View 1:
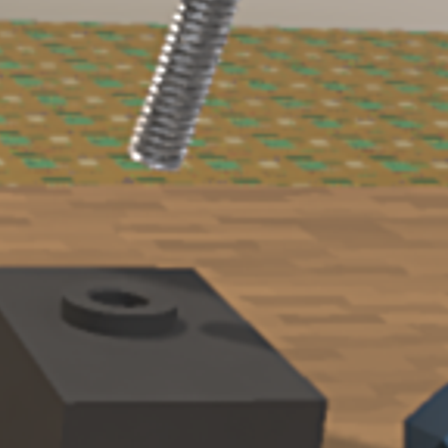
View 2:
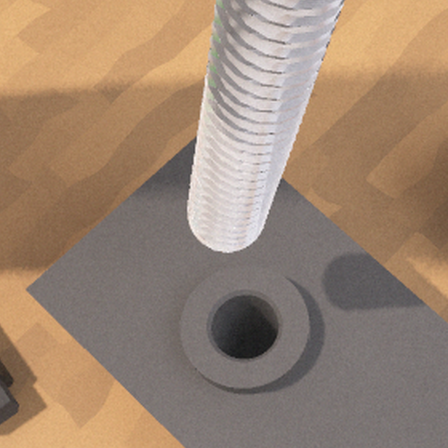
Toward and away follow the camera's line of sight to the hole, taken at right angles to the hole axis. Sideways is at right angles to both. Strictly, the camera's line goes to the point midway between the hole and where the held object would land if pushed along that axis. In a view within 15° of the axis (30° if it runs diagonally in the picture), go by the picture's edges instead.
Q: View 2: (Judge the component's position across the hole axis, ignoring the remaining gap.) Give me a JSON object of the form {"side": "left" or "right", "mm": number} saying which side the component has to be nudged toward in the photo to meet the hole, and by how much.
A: {"side": "left", "mm": 4.2}

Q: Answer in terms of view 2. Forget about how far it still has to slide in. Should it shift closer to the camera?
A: Yes

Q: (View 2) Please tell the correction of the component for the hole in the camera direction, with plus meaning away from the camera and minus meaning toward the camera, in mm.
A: -10.2 mm

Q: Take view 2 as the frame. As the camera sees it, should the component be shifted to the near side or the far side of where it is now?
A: the near side

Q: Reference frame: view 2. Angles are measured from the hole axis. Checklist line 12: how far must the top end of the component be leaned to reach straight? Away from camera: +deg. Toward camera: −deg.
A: 6°

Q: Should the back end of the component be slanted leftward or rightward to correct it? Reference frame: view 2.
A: It should be slanted leftward.
